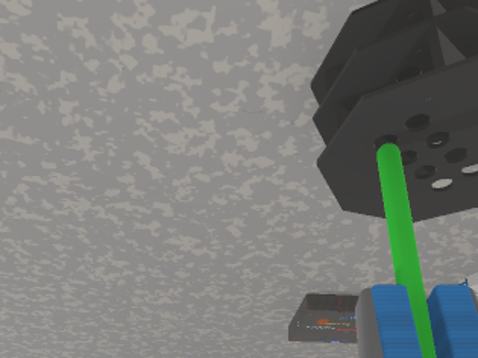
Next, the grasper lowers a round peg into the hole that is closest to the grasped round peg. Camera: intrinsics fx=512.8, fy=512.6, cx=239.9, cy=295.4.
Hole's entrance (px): x=385, y=142
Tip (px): x=387, y=146
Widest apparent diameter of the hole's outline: 26 px
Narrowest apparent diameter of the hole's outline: 16 px
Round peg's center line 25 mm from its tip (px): x=398, y=214
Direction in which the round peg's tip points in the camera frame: [-0.01, -0.91, 0.42]
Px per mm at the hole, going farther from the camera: 2.1
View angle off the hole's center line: 51°
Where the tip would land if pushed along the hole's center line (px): x=386, y=143
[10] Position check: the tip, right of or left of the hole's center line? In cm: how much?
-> 0.02 cm right
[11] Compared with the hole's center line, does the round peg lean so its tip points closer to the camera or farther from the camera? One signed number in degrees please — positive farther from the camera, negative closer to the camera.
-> +1
